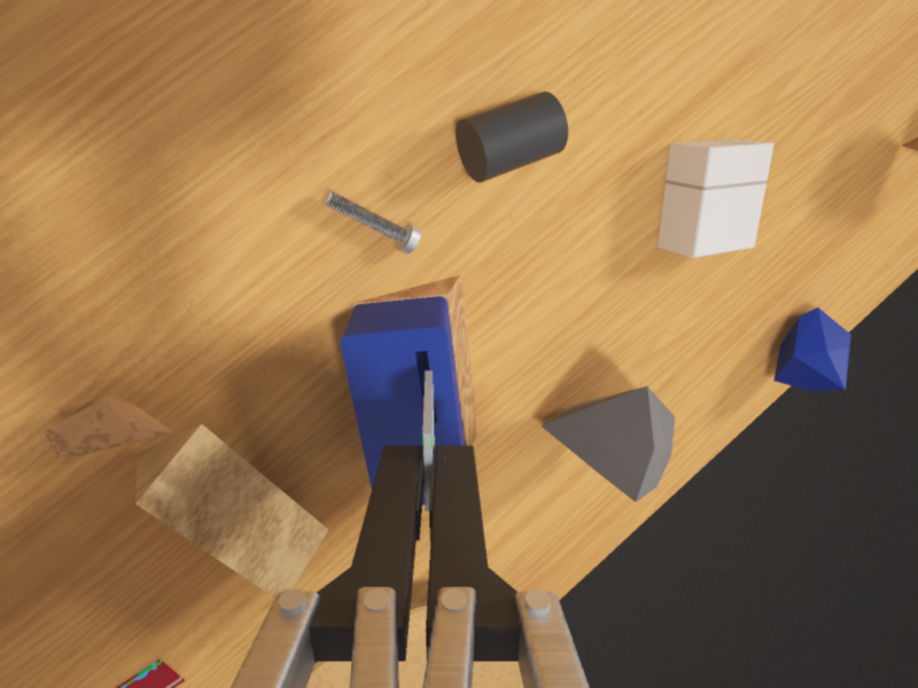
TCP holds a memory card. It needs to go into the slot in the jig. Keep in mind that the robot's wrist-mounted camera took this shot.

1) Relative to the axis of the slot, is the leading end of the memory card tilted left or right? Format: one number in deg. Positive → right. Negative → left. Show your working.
Leading end at [429, 406]
30 mm back along its center line: [428, 469]
If it were straight, that would be at [425, 469]
The difference has a component of 2.9 px right
At about 3.98 px/mm, that's 2.9 / 3.98 = 0.7 mm
Its back end leans asin(0.7 / 30) = 1° that way, so its leading end points left
So: -1
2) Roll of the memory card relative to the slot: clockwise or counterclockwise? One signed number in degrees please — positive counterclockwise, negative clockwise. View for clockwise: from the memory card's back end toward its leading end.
-6
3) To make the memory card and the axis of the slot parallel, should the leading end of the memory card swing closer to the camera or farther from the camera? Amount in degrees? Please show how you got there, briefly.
Leading end at [429, 406]
30 mm back along its center line: [428, 469]
If it were straight, that would be at [425, 469]
The difference has a component of 0.7 px closer to the camera
At about 3.19 px/mm, that's 0.7 / 3.19 = 0.2 mm
Its back end leans asin(0.2 / 30) = 0° that way
So: 0°
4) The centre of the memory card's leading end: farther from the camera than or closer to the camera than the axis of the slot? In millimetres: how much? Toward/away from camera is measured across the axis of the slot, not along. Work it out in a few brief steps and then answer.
Leading end at [429, 406], slot at [426, 388]
Gap along the axis ≈ 6.6 mm
Pushed straight in, it lands at [430, 394]
Its miss has a component of 6.1 px farther from the camera
Scale that way ≈ 2.81 px/mm
Offset = 6.1 / 2.81 = 2.2 mm
So: 2.2 mm farther
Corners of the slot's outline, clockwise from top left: [415, 351], [427, 350], [437, 422], [426, 423]
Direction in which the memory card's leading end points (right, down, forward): [-0.03, -0.44, 0.90]
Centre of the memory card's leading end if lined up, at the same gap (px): [425, 399]
